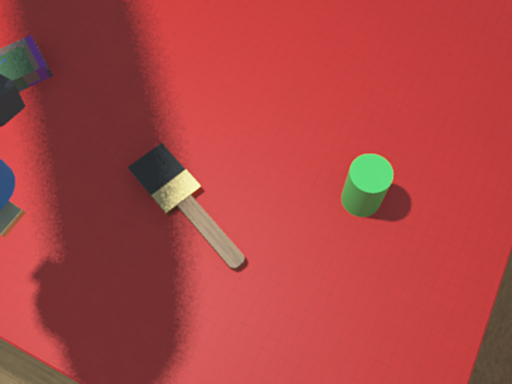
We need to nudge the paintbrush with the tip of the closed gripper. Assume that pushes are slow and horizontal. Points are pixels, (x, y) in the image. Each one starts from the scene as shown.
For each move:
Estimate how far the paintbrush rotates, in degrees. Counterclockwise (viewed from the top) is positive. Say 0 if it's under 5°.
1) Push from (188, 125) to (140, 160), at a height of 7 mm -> 18
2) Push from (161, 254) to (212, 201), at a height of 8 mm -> 26
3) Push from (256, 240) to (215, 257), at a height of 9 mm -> -15
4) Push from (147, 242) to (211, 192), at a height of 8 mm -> 31
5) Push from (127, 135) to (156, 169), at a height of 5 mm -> 0
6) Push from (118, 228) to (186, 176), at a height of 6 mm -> -28
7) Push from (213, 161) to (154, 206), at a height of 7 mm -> 33
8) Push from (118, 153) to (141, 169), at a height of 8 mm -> 0
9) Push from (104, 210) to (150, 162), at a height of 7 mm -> -17
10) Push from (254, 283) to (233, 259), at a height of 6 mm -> 0
